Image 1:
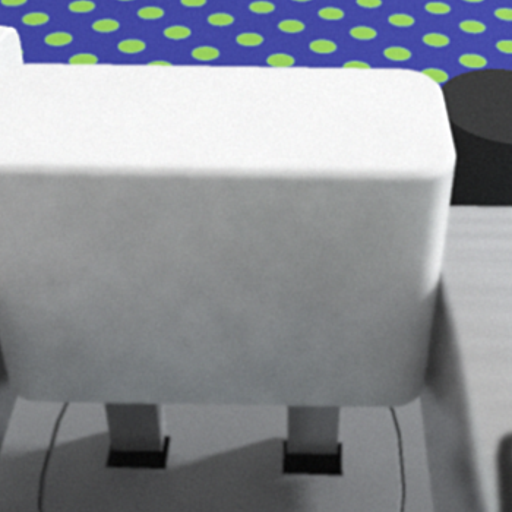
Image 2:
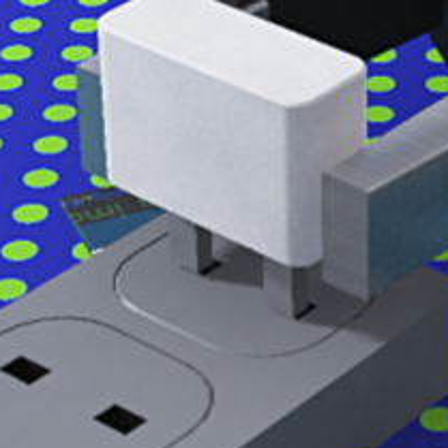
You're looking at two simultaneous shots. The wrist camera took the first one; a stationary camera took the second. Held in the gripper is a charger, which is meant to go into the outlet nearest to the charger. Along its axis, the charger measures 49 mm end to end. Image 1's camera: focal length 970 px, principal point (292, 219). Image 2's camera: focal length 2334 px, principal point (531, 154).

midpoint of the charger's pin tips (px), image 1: (225, 441)
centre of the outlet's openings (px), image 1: (225, 454)
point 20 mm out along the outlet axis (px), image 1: (223, 342)
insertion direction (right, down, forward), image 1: [-0.03, 0.79, 0.62]
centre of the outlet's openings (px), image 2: (244, 283)
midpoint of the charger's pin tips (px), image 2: (238, 286)
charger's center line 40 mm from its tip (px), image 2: (232, 89)
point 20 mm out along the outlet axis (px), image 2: (240, 187)
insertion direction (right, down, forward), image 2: [-0.02, 0.86, 0.51]
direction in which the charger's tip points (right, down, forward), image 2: [-0.04, 0.85, 0.52]
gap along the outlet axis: 0 mm
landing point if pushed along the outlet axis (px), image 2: (238, 288)
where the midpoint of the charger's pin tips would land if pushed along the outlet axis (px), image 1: (225, 443)
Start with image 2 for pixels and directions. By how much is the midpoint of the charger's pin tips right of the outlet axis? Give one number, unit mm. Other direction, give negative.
-1
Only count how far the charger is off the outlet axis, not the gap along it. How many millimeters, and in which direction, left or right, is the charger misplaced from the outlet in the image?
1 mm, left
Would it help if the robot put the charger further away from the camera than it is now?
Yes
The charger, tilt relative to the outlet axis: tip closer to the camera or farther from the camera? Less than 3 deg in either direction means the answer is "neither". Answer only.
neither
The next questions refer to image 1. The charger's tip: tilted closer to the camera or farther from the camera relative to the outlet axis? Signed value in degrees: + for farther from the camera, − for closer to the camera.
-0.2
